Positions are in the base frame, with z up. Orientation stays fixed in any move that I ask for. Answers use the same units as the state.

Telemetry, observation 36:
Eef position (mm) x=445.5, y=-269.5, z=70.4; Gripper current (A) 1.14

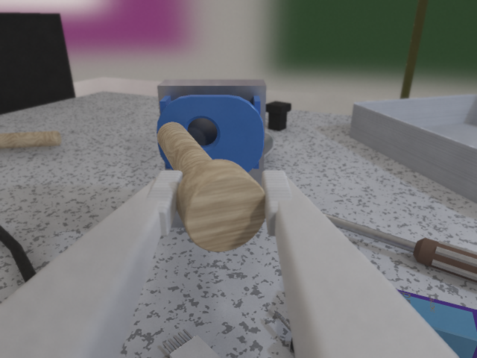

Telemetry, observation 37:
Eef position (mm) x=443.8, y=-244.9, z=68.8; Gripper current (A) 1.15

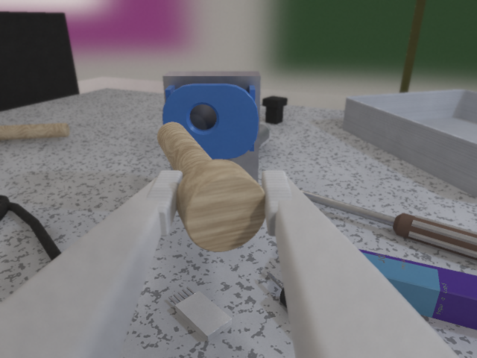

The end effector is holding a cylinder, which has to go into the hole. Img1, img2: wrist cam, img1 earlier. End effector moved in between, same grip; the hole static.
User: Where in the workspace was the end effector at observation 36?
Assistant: x=445.5, y=-269.5, z=70.4
